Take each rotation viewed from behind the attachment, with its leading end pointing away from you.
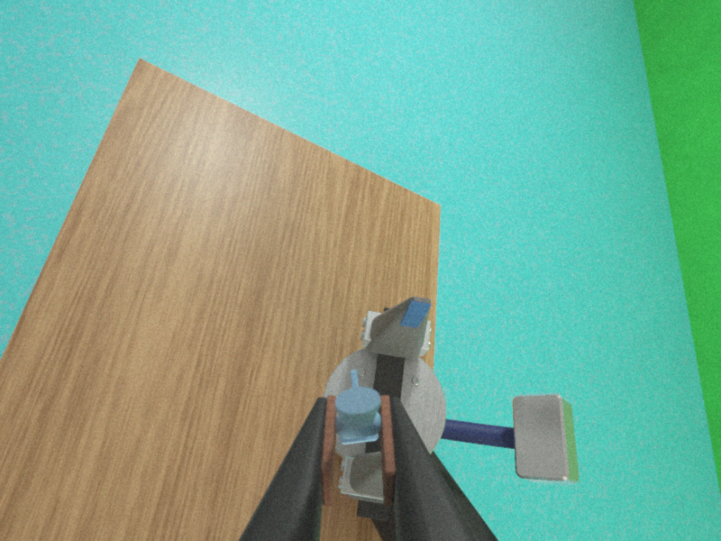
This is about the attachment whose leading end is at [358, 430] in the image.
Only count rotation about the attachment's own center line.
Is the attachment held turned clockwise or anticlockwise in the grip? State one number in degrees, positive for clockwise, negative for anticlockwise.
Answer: -7

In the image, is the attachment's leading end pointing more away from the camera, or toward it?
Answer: Away
